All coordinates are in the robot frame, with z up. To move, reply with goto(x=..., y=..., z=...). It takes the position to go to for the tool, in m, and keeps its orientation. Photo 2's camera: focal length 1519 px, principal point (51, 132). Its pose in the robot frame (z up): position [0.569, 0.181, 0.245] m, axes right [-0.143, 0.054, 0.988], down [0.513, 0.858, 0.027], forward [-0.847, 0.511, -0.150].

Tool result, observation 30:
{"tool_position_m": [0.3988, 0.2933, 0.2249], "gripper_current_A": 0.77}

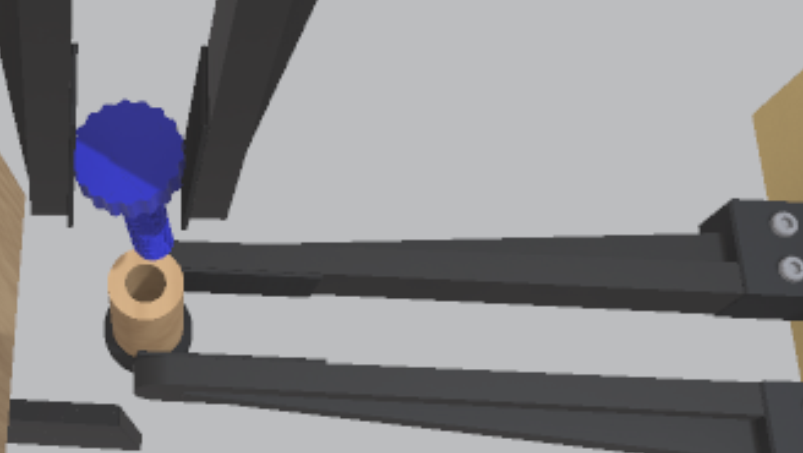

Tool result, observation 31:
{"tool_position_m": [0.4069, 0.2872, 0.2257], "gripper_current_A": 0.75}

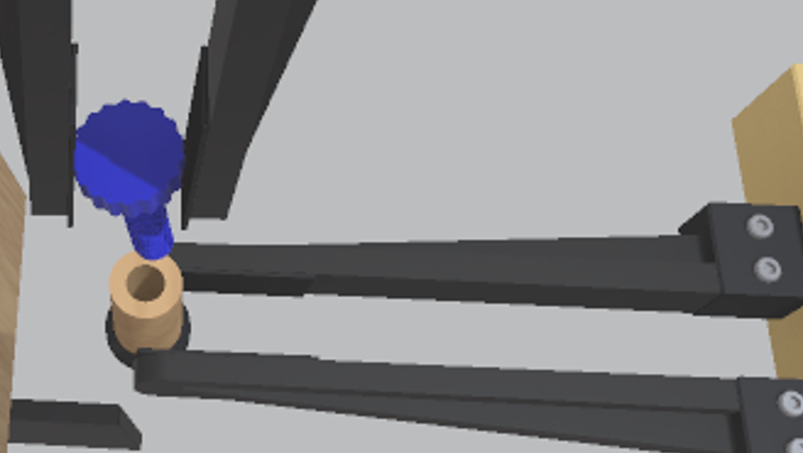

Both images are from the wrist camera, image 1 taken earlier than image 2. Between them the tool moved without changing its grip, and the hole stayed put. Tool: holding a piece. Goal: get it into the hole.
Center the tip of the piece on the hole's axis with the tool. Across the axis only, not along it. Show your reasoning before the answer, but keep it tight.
Now at [0.4069, 0.2872, 0.2257]
Move by [-0.0018, -0.0013, -0.0017]
x: 0.4069 - 0.0018 = 0.4051
y: 0.2872 - 0.0013 = 0.2859
z: 0.2257 - 0.0017 = 0.2240
Answer: goto(x=0.4051, y=0.2859, z=0.2240)
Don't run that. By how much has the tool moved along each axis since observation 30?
[0.0081, -0.0061, 0.0008]
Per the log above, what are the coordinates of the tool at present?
[0.4069, 0.2872, 0.2257]
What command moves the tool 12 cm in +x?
goto(x=0.5269, y=0.2872, z=0.2257)
